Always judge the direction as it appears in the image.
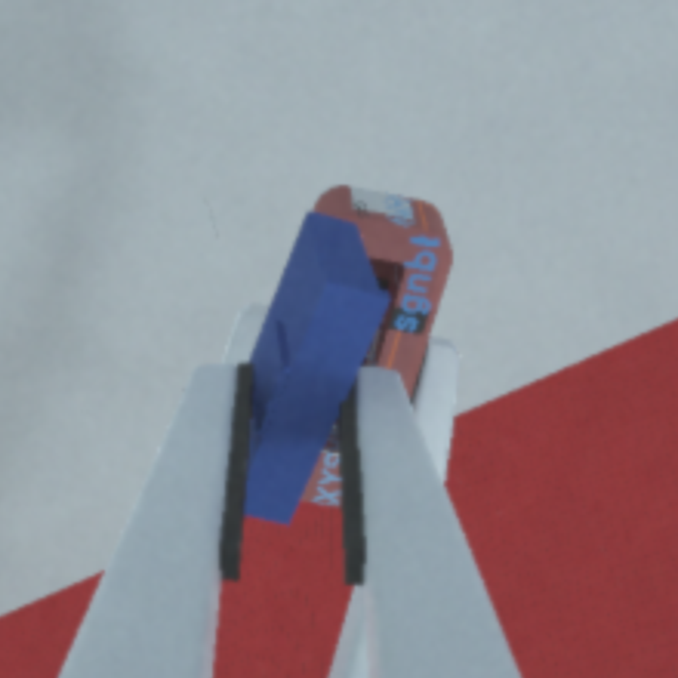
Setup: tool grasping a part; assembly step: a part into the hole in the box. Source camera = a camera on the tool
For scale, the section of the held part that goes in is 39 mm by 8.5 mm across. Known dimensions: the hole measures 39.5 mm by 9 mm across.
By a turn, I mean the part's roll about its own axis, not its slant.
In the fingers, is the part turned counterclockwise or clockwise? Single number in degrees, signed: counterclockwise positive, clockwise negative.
-18.6
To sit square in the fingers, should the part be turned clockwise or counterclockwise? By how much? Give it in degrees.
counterclockwise, 18.6°
